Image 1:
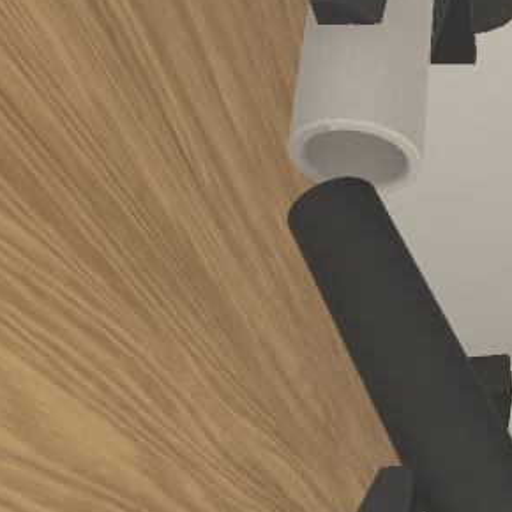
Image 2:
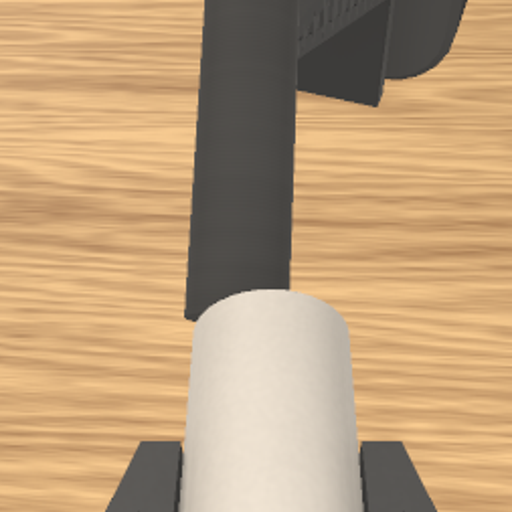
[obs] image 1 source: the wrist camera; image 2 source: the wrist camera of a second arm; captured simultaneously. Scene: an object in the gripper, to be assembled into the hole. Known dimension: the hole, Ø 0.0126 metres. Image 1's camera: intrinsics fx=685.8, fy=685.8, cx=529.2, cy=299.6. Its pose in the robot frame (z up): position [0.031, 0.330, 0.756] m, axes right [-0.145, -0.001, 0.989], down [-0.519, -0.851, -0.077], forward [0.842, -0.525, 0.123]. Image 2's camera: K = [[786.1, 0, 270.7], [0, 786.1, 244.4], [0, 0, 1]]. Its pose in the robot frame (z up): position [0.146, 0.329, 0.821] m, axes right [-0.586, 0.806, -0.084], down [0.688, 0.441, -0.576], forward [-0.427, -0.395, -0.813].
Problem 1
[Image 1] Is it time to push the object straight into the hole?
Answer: No. Tilt the object's tail end 27° left and 12° away from the camera, pivoting on its tip. Move the object 2.2 mm right and 4.9 mm toward the camera. Then slide it straight in.
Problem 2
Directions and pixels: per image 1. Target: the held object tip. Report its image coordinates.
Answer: [333, 209]
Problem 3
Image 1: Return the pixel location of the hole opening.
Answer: [356, 161]
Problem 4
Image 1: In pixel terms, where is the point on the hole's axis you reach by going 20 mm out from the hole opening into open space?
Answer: [340, 307]
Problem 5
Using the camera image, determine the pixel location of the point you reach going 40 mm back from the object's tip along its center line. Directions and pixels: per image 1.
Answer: [473, 482]
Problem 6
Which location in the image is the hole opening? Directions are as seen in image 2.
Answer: [271, 335]
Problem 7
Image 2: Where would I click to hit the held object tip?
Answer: [236, 319]
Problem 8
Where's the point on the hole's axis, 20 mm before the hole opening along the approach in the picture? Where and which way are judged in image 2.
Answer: [271, 204]
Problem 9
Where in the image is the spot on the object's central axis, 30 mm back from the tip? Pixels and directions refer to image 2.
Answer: [248, 79]
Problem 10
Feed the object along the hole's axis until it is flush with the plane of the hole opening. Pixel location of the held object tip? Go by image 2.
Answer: [235, 353]
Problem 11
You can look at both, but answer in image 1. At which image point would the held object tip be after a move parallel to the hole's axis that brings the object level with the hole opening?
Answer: [336, 179]
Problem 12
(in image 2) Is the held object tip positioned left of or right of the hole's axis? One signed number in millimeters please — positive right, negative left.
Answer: -3.9
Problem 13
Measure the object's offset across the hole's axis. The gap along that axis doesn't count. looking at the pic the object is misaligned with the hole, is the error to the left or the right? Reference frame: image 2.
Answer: to the left
